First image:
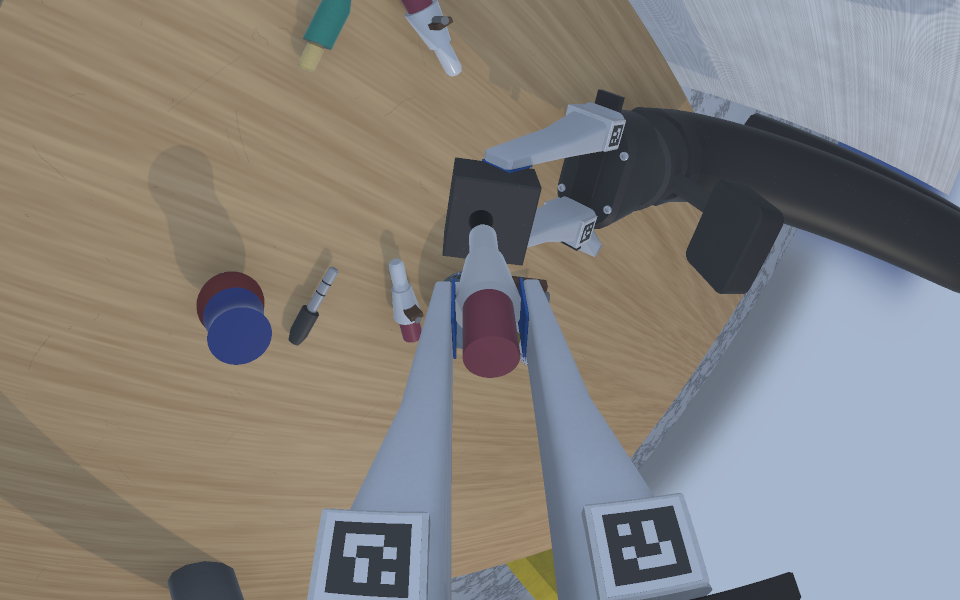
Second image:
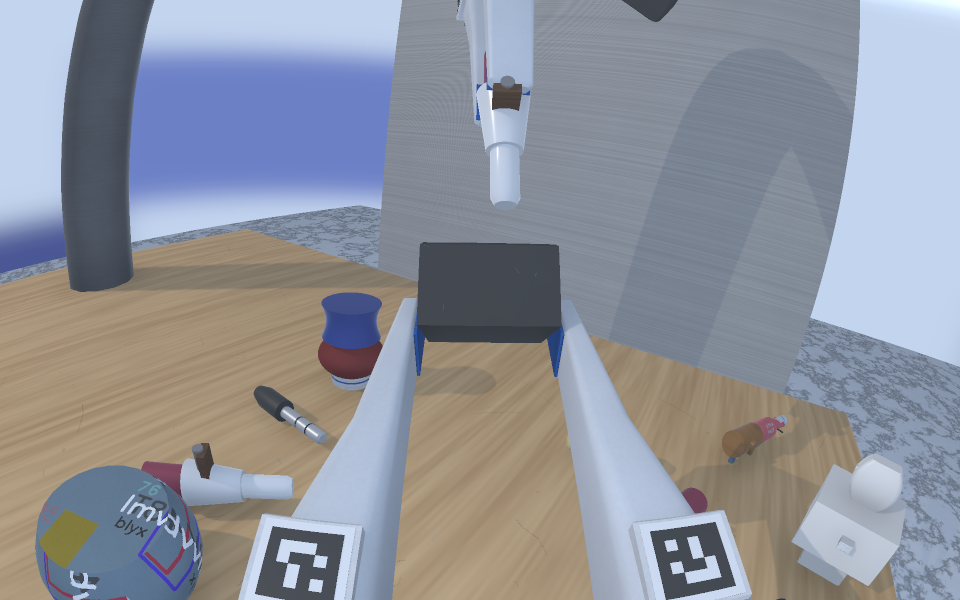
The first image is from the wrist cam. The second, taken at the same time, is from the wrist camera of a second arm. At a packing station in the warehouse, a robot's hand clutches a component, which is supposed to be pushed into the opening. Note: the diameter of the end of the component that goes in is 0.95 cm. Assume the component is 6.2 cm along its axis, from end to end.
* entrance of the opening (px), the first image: [480, 221]
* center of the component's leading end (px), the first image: [482, 233]
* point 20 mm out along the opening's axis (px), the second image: [488, 203]
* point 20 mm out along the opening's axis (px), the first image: [482, 246]
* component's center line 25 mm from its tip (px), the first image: [485, 272]
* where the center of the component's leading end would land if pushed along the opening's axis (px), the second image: [505, 266]

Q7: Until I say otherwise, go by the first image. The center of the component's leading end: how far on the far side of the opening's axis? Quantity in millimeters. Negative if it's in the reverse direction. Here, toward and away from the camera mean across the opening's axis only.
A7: -5.4

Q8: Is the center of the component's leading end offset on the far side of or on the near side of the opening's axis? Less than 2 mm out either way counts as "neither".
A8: near side
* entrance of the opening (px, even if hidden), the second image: [488, 265]
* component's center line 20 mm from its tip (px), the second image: [504, 150]
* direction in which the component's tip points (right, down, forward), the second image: [-0.01, 0.98, -0.21]
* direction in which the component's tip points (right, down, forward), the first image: [-0.03, -0.60, 0.80]
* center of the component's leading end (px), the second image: [505, 205]
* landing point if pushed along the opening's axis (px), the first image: [480, 208]

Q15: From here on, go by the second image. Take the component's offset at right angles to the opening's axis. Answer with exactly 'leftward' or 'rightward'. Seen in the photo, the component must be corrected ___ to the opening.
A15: leftward

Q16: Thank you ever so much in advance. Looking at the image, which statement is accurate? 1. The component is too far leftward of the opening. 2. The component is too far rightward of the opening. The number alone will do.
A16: 2
